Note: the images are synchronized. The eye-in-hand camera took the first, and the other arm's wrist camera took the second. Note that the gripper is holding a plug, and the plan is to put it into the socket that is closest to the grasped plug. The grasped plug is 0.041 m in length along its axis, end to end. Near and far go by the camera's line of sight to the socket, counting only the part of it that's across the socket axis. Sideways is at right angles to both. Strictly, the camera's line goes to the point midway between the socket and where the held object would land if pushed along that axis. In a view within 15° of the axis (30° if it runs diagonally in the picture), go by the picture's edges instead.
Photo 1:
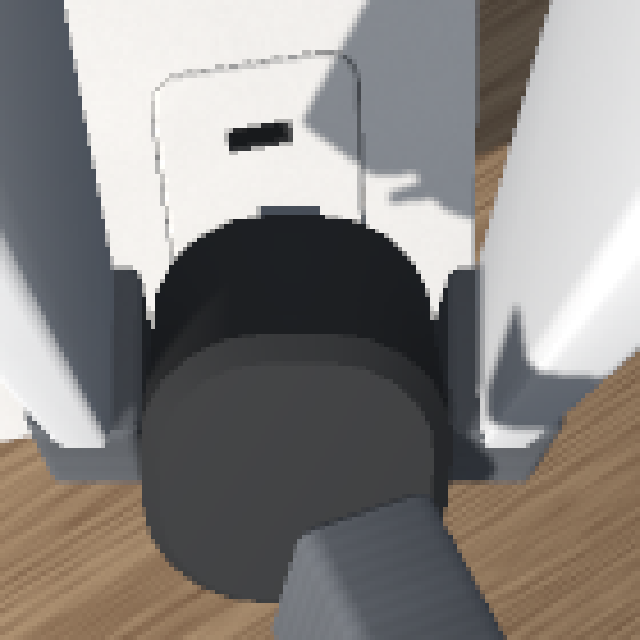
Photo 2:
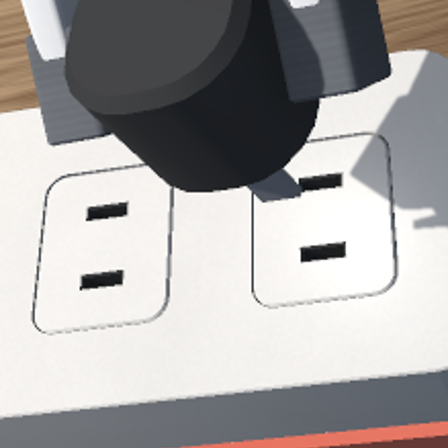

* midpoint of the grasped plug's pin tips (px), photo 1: (288, 267)
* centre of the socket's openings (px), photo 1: (264, 189)
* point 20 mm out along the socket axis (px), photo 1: (298, 266)
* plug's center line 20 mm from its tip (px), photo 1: (291, 363)
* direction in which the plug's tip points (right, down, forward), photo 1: [0.00, -0.66, 0.75]
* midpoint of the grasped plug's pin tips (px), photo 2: (286, 158)
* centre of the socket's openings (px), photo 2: (321, 216)
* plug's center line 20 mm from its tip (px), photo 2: (226, 92)
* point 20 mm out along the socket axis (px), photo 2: (292, 156)
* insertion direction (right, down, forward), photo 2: [0.24, 0.57, 0.79]
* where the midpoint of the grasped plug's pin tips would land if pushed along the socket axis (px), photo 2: (315, 217)
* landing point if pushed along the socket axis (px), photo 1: (255, 190)

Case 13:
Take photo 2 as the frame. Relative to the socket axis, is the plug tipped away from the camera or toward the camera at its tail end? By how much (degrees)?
4° away

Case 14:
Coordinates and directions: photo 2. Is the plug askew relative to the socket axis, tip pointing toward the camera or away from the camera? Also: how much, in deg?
4° toward

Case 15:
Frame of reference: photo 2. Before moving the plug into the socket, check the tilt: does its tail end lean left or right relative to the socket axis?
left

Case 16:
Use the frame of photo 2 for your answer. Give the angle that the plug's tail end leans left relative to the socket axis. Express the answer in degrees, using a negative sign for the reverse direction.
+9

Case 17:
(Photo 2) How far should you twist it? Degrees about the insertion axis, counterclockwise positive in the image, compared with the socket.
+5
